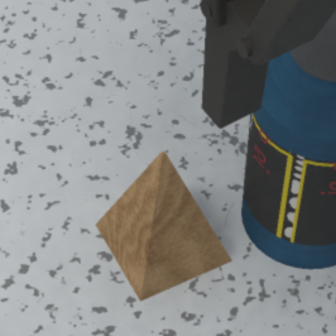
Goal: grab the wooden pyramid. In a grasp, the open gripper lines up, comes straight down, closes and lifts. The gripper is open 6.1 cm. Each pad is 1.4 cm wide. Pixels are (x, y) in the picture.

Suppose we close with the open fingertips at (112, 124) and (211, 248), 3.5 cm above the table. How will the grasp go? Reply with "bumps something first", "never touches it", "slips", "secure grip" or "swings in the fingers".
secure grip
